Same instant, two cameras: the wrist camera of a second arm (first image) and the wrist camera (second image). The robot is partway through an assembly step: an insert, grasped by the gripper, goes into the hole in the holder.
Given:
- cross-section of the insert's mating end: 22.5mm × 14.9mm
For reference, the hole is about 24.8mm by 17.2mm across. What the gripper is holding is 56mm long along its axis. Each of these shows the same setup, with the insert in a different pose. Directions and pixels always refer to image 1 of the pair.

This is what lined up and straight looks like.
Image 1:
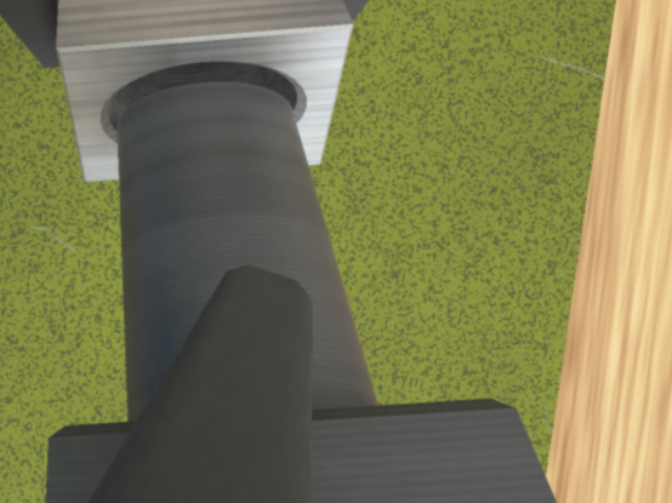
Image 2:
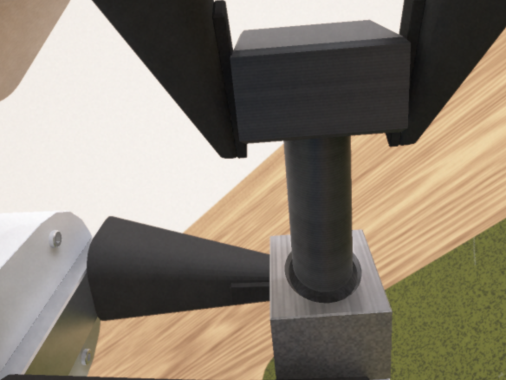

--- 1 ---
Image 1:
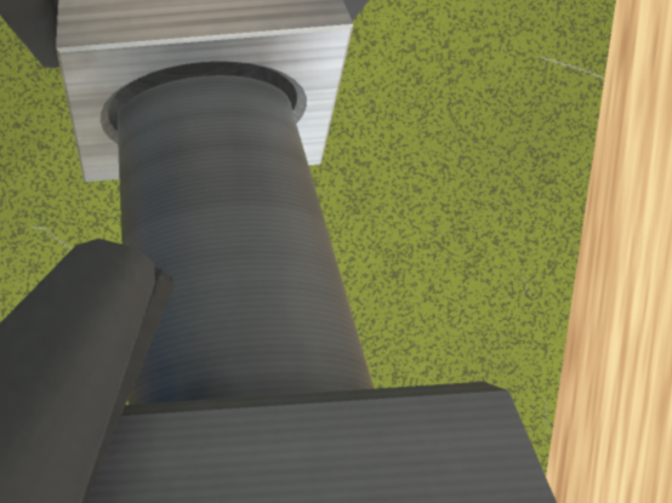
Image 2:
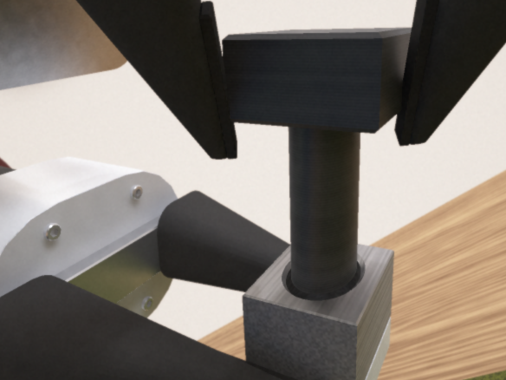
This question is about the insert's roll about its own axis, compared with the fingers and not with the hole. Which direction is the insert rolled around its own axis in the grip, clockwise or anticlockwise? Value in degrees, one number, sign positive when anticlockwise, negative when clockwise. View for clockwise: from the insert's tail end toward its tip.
-26

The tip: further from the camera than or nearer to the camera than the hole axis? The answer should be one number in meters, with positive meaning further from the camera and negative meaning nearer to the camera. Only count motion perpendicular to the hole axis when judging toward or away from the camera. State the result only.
+0.0001

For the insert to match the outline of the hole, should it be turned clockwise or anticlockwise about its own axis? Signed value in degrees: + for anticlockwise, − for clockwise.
0

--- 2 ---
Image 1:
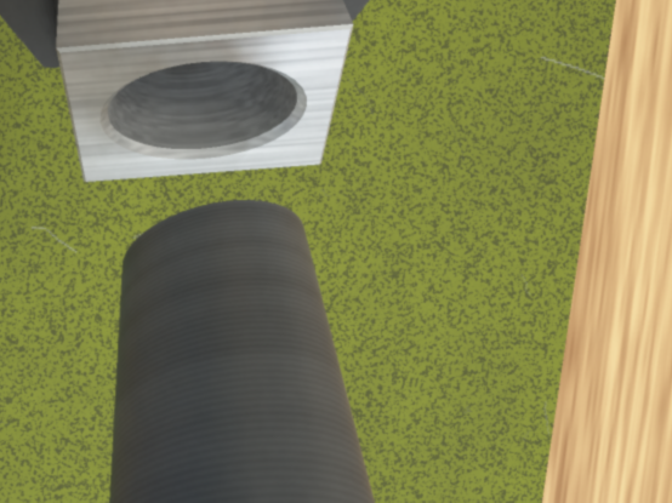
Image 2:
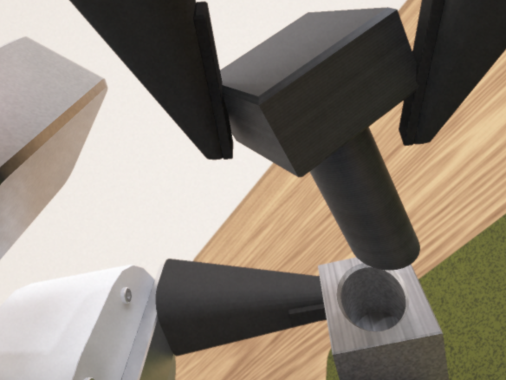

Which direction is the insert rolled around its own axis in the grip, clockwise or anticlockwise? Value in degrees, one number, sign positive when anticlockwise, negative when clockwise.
+27

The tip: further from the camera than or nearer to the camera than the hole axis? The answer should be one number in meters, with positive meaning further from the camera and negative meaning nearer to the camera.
+0.0051

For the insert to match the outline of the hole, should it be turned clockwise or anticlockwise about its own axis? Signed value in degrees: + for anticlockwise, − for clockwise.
-26

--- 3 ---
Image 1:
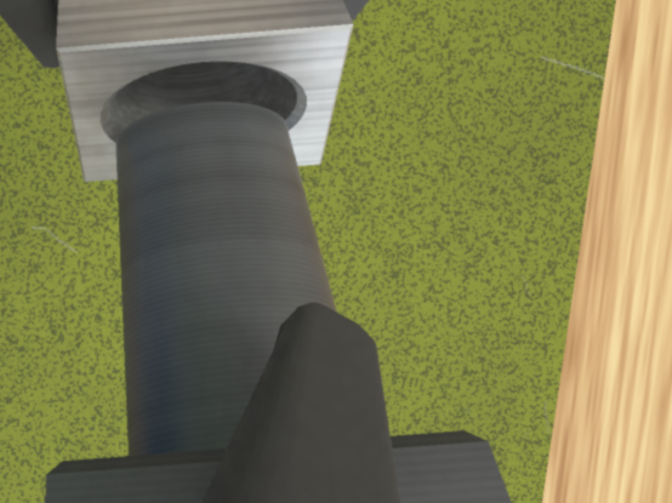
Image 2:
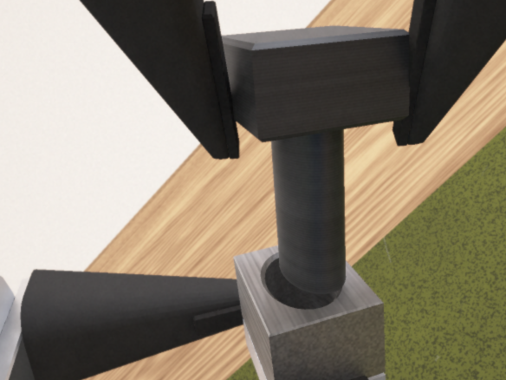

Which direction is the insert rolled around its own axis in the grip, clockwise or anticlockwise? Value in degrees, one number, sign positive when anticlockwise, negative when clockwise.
+19

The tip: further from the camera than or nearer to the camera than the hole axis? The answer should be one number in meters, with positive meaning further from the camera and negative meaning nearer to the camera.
+0.0029

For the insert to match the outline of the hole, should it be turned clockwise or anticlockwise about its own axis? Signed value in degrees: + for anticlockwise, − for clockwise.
-2

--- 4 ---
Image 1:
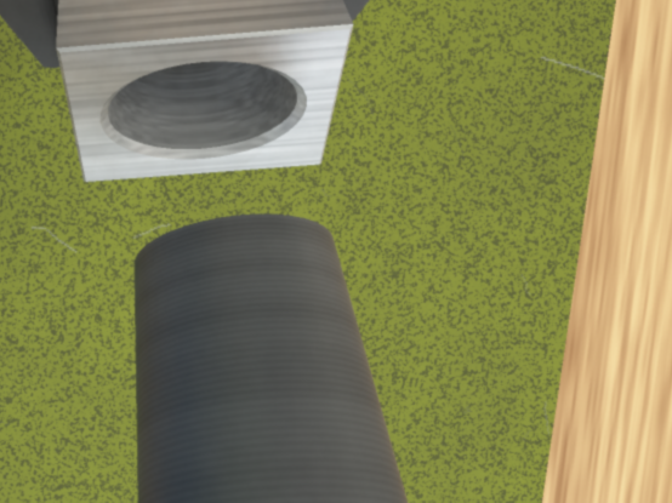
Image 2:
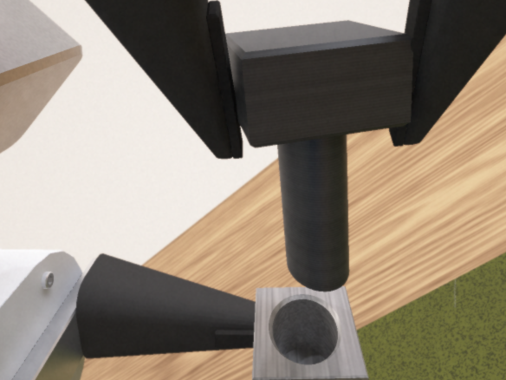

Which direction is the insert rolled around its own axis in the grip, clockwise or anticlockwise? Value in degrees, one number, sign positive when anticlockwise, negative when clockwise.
+12

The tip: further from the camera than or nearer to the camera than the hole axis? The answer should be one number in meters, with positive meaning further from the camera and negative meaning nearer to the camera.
+0.0031

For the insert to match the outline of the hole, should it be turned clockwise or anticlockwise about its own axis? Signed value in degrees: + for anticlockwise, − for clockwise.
-12

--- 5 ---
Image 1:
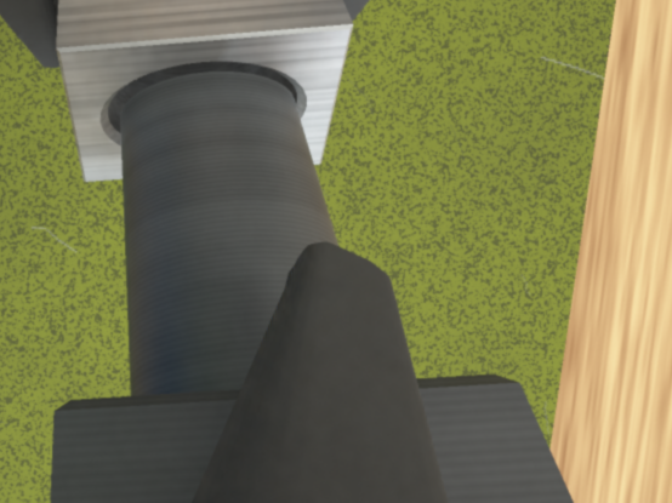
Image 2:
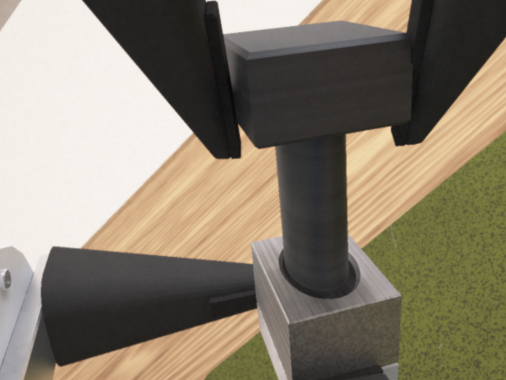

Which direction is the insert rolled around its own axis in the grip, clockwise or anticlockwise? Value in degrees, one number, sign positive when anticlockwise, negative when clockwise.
+15

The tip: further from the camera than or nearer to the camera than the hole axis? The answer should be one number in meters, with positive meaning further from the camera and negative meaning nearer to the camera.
-0.0004

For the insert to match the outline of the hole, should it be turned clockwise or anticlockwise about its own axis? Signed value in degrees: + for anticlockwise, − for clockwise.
0
